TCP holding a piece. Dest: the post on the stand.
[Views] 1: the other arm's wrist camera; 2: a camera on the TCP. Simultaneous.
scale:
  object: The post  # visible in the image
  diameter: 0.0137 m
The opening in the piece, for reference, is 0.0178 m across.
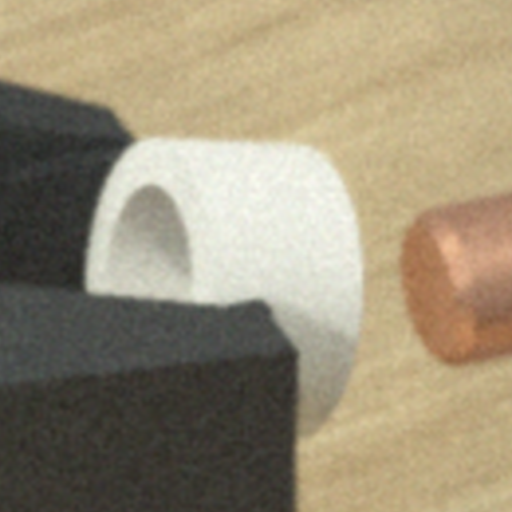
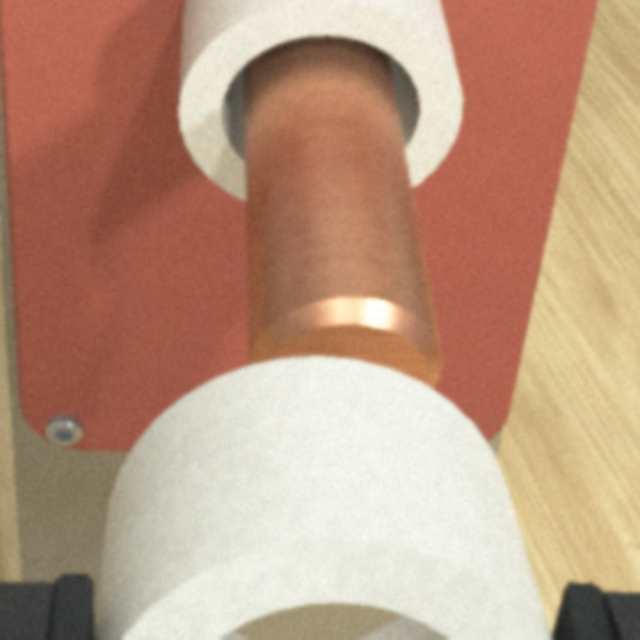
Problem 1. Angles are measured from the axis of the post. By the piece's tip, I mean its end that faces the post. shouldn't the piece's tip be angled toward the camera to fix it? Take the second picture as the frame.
yes
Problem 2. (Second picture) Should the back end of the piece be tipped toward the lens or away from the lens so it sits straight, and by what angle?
Away from the lens, 15°
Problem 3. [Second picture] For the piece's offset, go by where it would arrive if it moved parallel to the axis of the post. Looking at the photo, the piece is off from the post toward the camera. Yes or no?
Yes
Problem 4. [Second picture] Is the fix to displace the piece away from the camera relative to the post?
Yes
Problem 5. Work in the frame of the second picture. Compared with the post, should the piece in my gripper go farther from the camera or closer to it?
It should go farther from the camera.
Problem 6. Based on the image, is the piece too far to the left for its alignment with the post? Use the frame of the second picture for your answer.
Yes
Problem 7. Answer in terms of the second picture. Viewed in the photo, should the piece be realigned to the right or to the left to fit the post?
Right
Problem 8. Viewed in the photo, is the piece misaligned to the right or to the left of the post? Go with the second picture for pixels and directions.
Left
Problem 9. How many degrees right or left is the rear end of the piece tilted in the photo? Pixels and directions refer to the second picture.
2° right.
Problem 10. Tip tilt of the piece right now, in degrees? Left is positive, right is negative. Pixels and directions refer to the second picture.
+2°
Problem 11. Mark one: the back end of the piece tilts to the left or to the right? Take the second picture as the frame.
right
